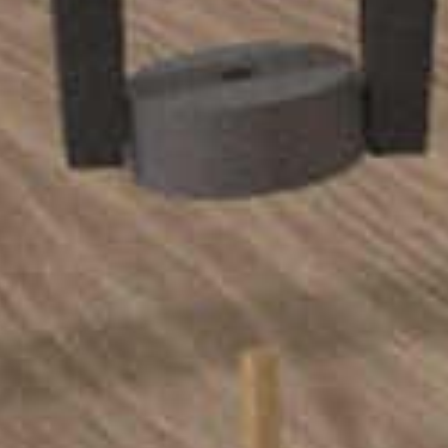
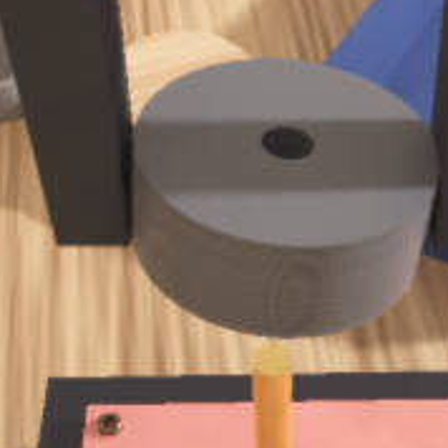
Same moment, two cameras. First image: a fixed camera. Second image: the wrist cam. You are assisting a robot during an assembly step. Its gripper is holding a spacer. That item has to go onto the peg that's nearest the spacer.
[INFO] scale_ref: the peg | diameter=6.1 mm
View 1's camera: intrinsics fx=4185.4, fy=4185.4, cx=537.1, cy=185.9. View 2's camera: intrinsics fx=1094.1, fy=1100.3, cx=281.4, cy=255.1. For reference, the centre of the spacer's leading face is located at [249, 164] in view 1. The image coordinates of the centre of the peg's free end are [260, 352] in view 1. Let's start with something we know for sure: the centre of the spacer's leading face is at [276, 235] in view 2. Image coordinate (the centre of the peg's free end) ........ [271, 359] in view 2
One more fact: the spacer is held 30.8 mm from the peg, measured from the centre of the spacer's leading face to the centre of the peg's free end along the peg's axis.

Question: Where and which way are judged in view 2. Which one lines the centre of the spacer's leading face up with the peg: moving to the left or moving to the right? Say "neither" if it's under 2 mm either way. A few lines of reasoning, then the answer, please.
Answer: Leading end at [276, 235], peg at [271, 359]
Gap along the axis ≈ 30.8 mm
Pushed straight on, it lands at [277, 371]
Its miss has a component of 5.1 px to the right
Scale that way ≈ 6.46 px/mm
Offset = 5.1 / 6.46 = 0.8 mm
Answer: neither

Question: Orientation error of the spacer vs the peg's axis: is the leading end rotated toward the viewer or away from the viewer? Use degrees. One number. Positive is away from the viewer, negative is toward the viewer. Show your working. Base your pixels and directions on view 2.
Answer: If it were straight, the spacer would be seen about 43° from end-on
It's seen about 49° from end-on
Its top leans 49 - 43 = 6° away from the viewer, so its leading end points toward the viewer
Answer: -6

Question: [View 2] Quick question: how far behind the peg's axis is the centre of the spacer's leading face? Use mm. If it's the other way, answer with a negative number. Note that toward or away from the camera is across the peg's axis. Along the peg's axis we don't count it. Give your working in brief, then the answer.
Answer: View 2: leading end at [276, 235], peg at [271, 359]
View 1: leading end at [249, 164], peg at [260, 352]
Let g be the gap along the axis, d the offset away from view 2's camera, and s the offset to the right in view 2
s ≈ 0.8 mm
In view 2 it looks 16.4 mm out along the axis: 0.59 g + 0.81 d = 16.4
In view 1 it looks 30.5 mm out along the axis: 0.98 g - 0.22 d - 0.02 s = 30.5
Solving: g = 30.7 mm, d = -2.1 mm
Answer: -2.1

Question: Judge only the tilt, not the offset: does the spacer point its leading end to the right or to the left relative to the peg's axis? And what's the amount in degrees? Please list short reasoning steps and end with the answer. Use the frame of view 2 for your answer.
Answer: Leading end at [276, 235]
10 mm back along its center line: [283, 175]
If it were straight, that would be at [276, 181]
The difference has a component of 7.7 px to the right
At about 7.9 px/mm, that's 7.7 / 7.9 = 1.0 mm
Its top leans asin(1.0 / 10) = 6° that way, so its leading end points to the left
Answer: Left, 6°
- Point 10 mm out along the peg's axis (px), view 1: [259, 292]
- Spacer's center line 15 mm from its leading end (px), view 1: [239, 75]
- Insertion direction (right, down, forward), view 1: [0.01, 0.98, 0.18]
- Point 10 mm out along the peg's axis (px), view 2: [271, 319]
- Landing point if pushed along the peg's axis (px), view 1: [254, 349]
